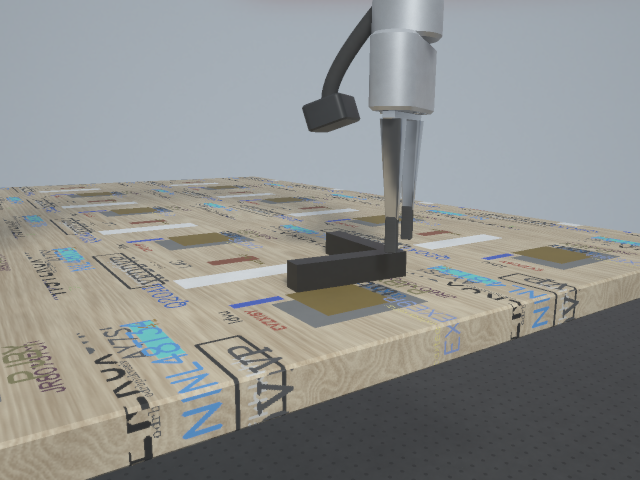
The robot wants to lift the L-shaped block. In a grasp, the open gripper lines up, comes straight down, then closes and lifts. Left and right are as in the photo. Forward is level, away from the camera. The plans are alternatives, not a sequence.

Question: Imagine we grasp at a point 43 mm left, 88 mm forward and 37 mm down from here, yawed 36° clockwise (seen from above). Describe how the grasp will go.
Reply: A finger hits the table on the way in.

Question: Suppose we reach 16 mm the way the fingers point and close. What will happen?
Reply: It slips out as the fingers close.

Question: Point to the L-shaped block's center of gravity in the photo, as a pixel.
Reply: (353, 259)

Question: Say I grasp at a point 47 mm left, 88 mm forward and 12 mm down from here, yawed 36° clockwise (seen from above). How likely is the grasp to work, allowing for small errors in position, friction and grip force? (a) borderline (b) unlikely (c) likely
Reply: c

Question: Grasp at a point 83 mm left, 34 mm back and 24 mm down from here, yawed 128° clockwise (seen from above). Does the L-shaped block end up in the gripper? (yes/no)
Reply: yes

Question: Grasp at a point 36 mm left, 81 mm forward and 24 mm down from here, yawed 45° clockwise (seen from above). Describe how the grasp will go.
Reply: It's held firmly, and lifts cleanly.

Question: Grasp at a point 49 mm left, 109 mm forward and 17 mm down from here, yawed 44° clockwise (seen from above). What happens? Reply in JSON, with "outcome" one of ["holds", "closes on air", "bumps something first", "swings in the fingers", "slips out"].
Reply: {"outcome": "holds"}

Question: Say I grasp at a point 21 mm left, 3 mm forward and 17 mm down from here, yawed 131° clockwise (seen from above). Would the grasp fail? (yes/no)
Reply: no

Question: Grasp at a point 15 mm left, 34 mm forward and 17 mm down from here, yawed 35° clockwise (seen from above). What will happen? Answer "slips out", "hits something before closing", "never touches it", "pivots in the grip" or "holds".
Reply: holds
